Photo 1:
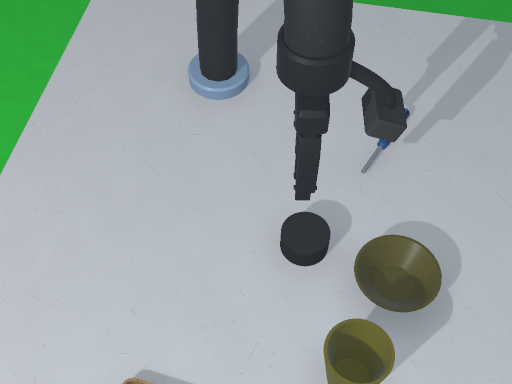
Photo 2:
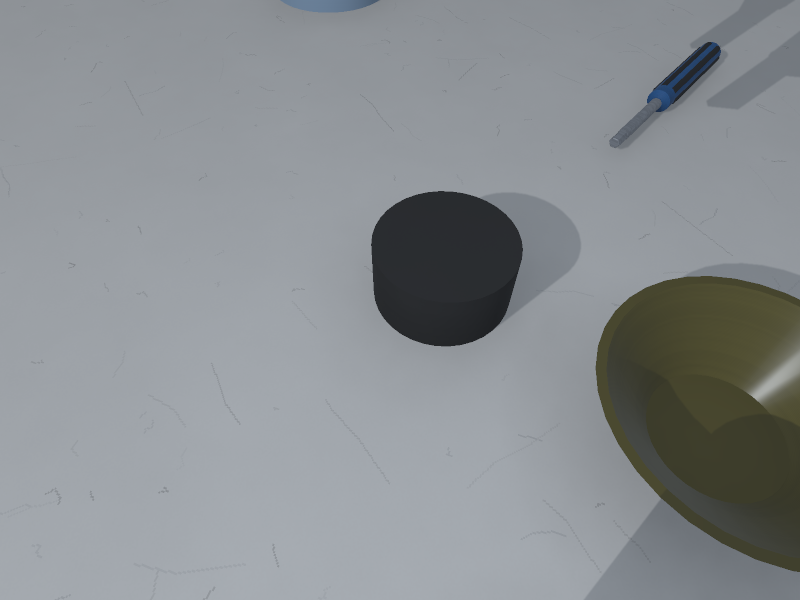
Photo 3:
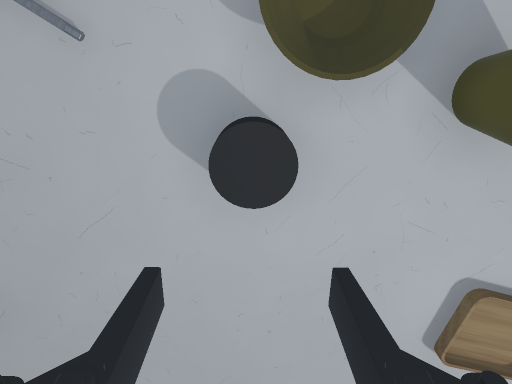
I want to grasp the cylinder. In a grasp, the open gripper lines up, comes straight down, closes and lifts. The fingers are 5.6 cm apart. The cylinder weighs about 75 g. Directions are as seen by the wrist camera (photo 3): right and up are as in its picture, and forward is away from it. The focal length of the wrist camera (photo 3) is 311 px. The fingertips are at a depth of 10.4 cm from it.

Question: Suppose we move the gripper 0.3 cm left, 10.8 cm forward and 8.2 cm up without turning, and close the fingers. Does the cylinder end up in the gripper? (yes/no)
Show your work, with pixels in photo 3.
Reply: Open fingertips: [206, 117] and [288, 118]
Their height above the table: 1.3 cm
Way in: clear.
The fingers overlap it by 1.7 cm from their tips.
They only catch its edge, so the first finger pushes it aside.
Answer: no
